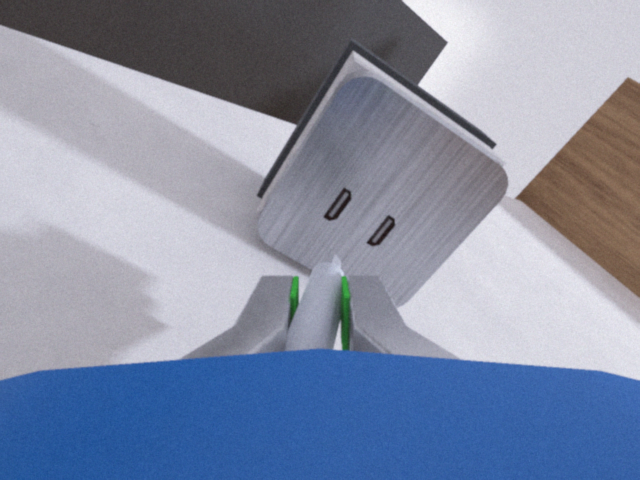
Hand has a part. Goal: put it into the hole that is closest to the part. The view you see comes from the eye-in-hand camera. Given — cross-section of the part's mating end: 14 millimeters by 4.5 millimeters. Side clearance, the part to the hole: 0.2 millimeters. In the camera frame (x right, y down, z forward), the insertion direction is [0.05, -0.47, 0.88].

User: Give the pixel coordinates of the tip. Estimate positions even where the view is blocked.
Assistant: (332, 274)

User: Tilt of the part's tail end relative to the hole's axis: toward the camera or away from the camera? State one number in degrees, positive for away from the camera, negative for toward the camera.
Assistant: -2

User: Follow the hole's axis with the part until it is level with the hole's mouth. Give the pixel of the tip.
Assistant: (335, 215)

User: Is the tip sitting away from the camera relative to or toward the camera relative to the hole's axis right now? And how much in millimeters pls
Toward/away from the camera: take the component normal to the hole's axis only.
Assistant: away, 4.1 mm

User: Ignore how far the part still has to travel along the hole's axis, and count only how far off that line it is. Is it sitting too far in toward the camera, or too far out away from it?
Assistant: Too far out away from it

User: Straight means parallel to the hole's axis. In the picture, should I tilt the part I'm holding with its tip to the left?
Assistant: Yes

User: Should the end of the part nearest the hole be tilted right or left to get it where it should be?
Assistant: left

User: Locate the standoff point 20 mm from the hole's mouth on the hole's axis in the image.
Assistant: (338, 229)

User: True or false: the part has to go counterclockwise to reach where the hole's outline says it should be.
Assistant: False.

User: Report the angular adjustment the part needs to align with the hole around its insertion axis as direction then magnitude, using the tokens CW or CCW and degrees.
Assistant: CW 32

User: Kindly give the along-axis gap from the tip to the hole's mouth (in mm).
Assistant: 41.3 mm
